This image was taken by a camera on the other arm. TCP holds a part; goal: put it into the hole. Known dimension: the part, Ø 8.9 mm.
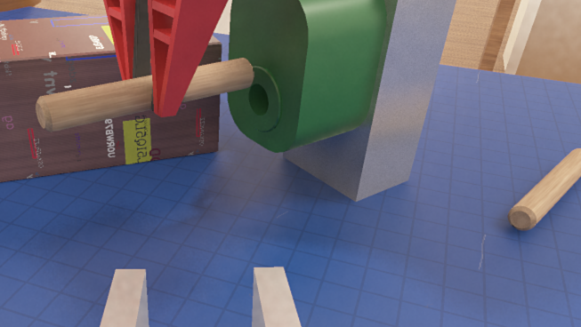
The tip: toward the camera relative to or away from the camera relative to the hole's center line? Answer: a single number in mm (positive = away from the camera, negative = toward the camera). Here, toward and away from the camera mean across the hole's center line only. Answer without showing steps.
-2.1

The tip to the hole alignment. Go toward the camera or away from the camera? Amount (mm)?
Away, 2.1 mm
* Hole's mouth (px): [258, 99]
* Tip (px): [247, 72]
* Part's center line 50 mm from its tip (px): [93, 104]
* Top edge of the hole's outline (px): [255, 83]
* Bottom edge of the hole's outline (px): [261, 115]
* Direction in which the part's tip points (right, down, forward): [0.82, -0.31, 0.48]
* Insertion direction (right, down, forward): [0.82, -0.31, 0.48]
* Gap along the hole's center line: 3.4 mm
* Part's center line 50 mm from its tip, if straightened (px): [94, 106]
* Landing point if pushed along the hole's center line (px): [256, 70]
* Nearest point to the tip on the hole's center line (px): [249, 102]
